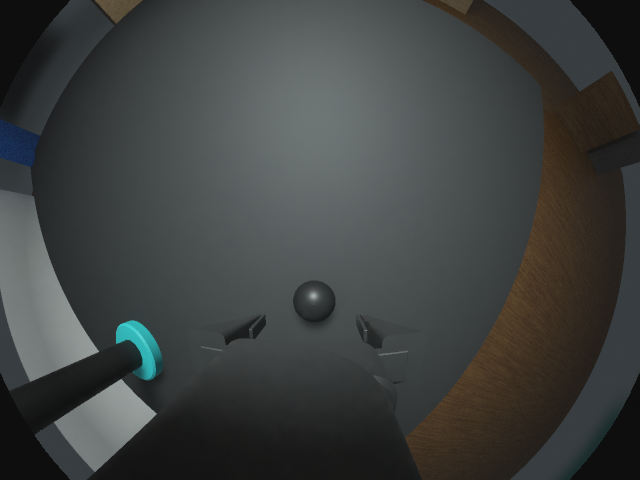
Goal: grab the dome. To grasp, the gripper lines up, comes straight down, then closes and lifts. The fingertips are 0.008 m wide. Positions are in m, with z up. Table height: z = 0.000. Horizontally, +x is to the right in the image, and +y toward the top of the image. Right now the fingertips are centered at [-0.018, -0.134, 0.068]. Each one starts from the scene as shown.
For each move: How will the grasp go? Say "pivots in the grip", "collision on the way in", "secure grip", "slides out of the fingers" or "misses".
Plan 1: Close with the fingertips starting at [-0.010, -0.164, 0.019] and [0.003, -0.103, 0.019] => misses
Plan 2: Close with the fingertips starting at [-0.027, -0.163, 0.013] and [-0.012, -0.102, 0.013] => slides out of the fingers
